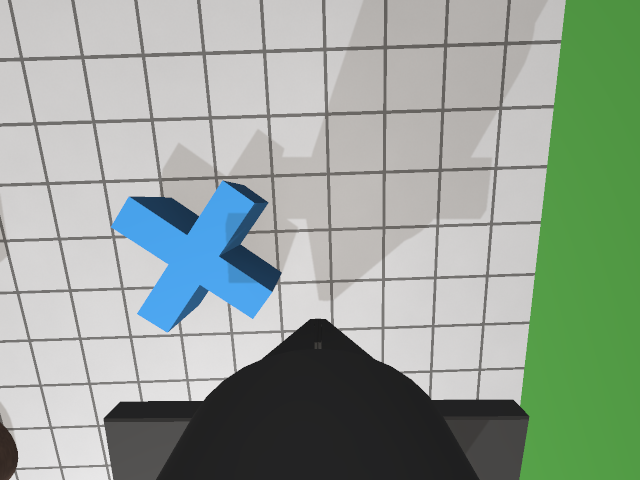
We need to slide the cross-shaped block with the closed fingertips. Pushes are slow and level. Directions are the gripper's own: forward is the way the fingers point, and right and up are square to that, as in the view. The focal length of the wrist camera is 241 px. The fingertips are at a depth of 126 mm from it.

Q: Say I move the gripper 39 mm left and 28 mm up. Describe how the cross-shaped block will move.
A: It slides along with almost no turn.
